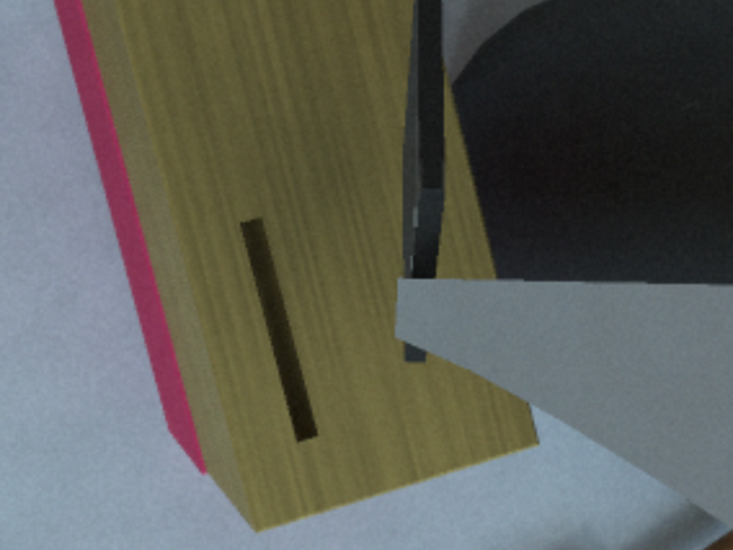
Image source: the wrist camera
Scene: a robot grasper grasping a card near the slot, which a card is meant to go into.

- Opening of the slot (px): (279, 330)
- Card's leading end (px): (413, 254)
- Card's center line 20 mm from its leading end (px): (423, 145)
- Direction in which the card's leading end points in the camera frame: [-0.02, 0.50, 0.86]
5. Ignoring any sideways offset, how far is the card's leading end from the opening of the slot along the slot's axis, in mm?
Can't tell exactly from nearly end-on: probably 6 to 26 mm. A side view would settle it.
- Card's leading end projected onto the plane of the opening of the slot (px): (380, 247)
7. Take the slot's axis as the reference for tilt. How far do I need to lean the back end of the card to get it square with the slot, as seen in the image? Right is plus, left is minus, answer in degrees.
10°
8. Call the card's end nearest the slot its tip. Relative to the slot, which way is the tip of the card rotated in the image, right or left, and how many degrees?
Right, 10 degrees
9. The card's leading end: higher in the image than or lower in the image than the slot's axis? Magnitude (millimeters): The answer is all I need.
9 mm higher
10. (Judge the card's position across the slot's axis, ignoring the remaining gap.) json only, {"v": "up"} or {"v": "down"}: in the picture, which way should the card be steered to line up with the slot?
{"v": "down"}
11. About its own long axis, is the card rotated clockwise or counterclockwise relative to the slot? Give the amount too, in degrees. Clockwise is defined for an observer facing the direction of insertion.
19° clockwise
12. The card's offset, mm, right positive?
11 mm
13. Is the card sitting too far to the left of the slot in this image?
No
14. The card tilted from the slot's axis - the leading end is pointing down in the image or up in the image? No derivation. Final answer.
Down
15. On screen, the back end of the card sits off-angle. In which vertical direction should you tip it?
Down
